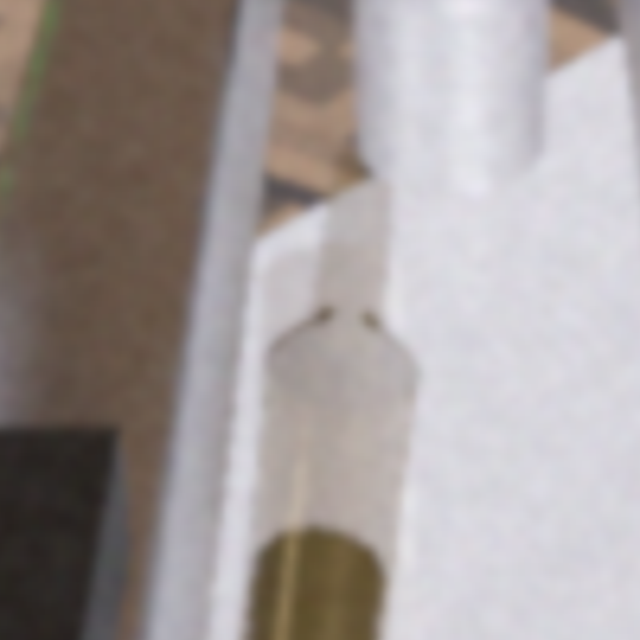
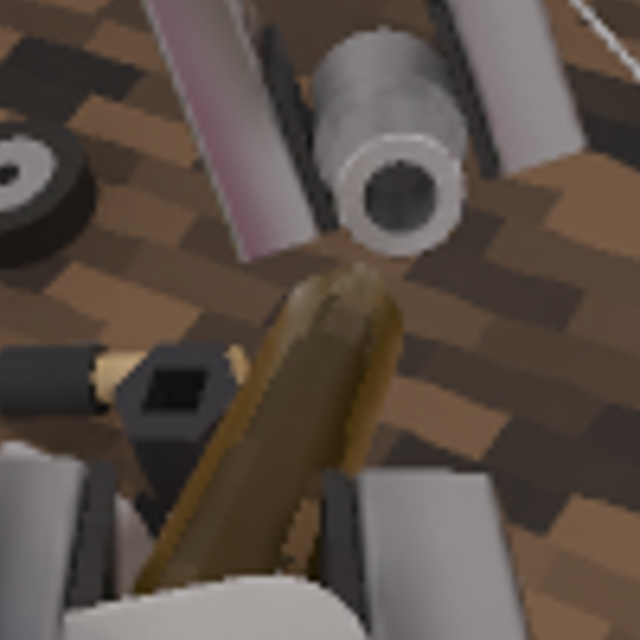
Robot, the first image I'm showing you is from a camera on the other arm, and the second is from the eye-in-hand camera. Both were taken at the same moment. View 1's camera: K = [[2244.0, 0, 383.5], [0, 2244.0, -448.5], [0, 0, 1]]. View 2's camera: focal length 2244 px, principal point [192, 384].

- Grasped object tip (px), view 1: [365, 164]
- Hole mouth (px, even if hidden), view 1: [451, 142]
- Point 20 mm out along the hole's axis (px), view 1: [452, 384]
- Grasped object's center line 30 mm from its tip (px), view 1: [323, 538]
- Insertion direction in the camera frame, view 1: [-0.02, -0.94, -0.35]
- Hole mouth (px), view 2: [400, 197]
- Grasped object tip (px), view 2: [360, 286]
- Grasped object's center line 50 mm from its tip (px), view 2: [286, 458]
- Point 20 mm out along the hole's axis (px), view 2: [414, 267]
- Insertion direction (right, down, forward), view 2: [0.03, -0.38, 0.93]
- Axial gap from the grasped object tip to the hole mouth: 5.6 mm
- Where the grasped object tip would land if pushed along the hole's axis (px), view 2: [358, 266]
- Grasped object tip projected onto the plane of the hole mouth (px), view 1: [363, 96]
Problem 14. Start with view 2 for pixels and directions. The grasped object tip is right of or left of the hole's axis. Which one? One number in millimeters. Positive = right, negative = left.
-5.1
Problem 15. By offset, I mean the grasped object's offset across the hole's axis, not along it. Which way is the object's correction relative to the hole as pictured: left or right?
Right
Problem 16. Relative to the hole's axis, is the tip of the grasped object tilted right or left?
Right
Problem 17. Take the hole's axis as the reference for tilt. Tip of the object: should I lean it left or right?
Left.
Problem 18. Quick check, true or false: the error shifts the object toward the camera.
False
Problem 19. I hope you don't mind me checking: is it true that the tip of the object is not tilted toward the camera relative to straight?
Yes
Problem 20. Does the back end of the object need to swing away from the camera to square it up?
Yes
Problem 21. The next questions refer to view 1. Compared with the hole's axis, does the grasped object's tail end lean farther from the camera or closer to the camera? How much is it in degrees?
Closer, 7°
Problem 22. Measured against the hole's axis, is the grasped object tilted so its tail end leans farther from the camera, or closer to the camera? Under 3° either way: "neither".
Closer
